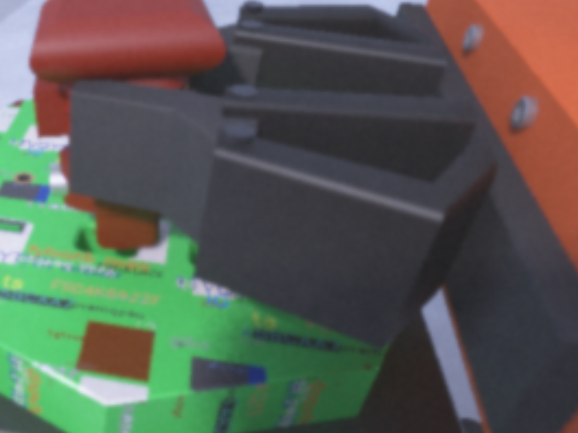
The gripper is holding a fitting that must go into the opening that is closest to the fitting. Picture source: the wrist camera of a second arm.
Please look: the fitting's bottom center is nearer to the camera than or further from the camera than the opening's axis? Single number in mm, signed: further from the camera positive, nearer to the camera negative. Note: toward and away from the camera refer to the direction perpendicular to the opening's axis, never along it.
0.7

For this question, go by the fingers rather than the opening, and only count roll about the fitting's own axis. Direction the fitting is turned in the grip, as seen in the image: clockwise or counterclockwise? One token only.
counterclockwise

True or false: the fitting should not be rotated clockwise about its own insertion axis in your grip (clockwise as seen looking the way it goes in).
False

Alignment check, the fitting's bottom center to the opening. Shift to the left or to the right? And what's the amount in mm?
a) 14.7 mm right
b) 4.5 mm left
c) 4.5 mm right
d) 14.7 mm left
b

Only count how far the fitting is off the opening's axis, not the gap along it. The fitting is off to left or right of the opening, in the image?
Right

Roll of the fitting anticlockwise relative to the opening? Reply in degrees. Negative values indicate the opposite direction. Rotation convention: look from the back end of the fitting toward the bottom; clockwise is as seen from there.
10

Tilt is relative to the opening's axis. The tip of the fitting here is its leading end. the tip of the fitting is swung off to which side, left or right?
right

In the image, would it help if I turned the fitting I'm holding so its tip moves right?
No
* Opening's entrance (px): (108, 239)
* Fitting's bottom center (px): (127, 236)
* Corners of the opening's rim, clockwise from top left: (82, 223), (142, 231), (137, 257), (73, 248)
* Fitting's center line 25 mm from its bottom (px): (125, 144)

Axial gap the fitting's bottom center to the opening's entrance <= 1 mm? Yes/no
Yes
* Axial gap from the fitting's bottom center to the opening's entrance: 0.9 mm
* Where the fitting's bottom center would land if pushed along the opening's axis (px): (127, 239)
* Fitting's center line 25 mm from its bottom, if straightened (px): (136, 145)
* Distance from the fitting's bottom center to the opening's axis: 4.5 mm
